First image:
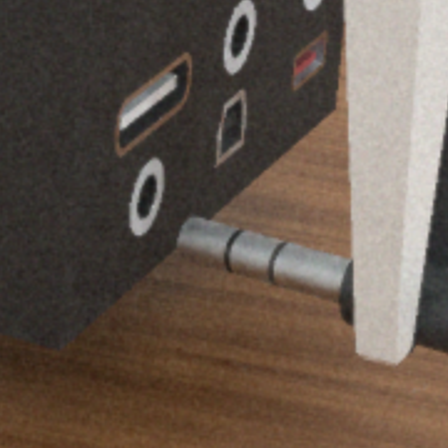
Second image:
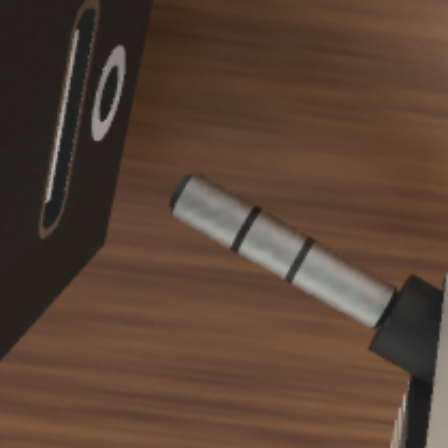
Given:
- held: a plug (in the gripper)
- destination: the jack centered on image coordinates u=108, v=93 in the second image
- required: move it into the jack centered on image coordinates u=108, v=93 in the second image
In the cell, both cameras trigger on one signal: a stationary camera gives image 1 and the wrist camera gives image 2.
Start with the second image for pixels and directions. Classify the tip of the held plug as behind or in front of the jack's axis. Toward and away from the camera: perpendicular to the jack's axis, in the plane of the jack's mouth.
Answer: behind
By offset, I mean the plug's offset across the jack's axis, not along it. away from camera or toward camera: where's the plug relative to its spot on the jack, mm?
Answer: away from camera, 2.9 mm
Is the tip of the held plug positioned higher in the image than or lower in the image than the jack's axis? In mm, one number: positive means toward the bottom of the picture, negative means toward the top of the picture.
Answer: 8.6
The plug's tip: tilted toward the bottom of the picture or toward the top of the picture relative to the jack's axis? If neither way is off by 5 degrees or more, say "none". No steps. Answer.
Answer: up
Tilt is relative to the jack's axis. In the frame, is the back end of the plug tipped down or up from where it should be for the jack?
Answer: down
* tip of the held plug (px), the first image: (185, 236)
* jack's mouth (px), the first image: (146, 196)
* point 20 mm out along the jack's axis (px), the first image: (273, 229)
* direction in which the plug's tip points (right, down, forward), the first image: [-0.74, -0.20, 0.64]
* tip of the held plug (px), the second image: (178, 190)
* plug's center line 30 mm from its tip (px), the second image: (390, 311)
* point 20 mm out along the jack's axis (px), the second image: (273, 145)
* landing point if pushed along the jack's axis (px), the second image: (95, 164)
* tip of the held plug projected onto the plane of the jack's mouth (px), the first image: (120, 219)
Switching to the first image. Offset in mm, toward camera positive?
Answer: 8.1 mm
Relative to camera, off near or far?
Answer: Near
